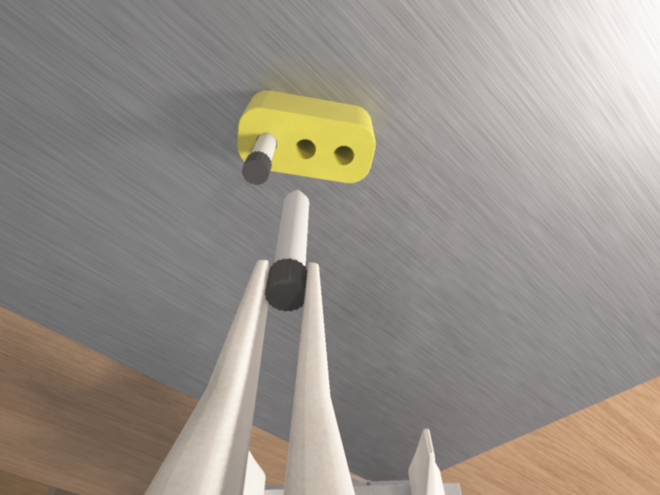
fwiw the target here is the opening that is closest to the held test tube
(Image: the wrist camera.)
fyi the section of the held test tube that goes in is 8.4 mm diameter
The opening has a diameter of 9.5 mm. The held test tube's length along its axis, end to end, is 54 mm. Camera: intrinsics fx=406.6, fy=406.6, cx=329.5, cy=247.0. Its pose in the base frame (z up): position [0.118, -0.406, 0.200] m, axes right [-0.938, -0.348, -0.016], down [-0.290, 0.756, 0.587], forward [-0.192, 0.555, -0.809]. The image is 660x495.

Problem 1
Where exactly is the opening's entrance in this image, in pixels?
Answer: (305,149)
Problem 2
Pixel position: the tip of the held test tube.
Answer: (297,192)
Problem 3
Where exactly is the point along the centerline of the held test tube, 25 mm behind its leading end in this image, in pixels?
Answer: (293,231)
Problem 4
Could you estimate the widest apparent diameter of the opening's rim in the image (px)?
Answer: 21
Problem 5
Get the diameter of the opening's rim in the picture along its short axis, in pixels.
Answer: 20
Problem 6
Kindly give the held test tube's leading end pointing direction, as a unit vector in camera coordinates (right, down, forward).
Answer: [-0.01, -0.58, 0.81]
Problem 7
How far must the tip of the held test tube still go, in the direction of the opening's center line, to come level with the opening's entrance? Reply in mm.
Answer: 45 mm
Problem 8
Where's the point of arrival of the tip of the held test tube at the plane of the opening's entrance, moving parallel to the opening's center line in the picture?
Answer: (305,144)
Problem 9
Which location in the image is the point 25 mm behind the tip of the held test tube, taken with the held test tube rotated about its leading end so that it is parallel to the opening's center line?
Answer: (291,231)
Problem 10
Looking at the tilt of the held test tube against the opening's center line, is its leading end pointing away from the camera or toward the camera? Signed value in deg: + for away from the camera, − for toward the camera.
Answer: 0.7
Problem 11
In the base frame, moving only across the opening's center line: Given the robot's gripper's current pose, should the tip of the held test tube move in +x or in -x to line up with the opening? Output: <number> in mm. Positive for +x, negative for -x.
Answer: -1
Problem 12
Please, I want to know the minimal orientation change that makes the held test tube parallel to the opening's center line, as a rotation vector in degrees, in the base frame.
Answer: [-1, 1, 0]
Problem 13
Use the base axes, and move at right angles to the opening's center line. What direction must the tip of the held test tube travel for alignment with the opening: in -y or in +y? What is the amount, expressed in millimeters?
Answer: 2 mm +y
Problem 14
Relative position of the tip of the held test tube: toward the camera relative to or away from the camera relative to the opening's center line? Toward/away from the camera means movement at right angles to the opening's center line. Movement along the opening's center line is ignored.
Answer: toward
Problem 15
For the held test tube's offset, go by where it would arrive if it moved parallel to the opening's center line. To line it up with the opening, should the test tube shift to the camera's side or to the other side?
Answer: the other side
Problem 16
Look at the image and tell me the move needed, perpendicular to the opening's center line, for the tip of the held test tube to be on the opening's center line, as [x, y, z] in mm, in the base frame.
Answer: [-0.6, 2.1, 0.0]
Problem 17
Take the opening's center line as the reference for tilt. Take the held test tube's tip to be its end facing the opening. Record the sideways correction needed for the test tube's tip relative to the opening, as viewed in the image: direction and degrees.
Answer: Right, 1.6°
